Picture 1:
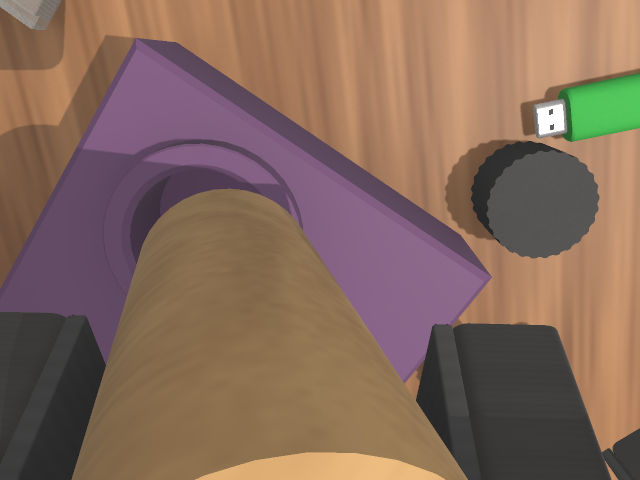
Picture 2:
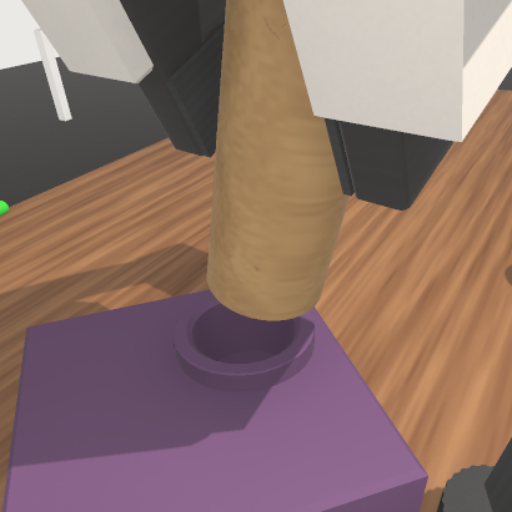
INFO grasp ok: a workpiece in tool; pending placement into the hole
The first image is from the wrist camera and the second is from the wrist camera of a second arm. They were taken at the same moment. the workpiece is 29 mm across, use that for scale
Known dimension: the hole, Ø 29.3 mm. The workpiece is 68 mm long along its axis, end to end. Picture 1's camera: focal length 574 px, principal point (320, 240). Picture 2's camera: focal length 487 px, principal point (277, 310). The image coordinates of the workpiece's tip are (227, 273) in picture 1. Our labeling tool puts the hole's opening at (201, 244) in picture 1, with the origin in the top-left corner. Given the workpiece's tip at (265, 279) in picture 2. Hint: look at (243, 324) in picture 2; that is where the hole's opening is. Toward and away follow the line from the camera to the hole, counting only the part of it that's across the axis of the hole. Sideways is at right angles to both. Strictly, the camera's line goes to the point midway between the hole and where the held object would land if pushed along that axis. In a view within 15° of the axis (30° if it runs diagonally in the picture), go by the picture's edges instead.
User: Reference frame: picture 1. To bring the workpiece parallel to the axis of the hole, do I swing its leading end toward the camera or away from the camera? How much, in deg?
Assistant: 7 deg toward
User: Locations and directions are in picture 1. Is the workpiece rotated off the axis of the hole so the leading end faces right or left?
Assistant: Left
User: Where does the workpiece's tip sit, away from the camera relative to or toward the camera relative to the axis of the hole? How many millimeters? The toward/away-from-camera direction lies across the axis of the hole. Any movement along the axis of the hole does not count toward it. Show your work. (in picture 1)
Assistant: Picture 1: leading end at (227, 273), hole at (201, 244)
Picture 2: leading end at (265, 279), hole at (243, 324)
Let g be the gap along the axis, d the offset away from picture 1's camera, and s the offset to the right in picture 1
s ≈ 6.7 mm
In picture 1 it looks 1.7 mm out along the axis: 0.37 g + 0.93 d - 0.07 s = 1.7
In picture 2 it looks 10.8 mm out along the axis: 0.79 g - 0.16 d - 0.6 s = 10.8
Solving: g = 17.8 mm, d = -4.7 mm
Answer: 4.7 mm toward
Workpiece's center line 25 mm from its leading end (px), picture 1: (238, 339)
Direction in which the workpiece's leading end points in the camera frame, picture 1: [-0.20, -0.28, 0.94]
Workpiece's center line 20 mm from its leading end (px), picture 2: (277, 211)
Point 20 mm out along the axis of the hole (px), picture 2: (238, 263)
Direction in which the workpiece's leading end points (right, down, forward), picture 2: [-0.15, 0.71, 0.68]
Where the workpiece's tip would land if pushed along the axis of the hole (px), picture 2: (268, 334)
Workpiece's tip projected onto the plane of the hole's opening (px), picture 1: (243, 241)
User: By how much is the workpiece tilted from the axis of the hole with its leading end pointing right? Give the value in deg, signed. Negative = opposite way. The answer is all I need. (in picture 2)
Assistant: -10
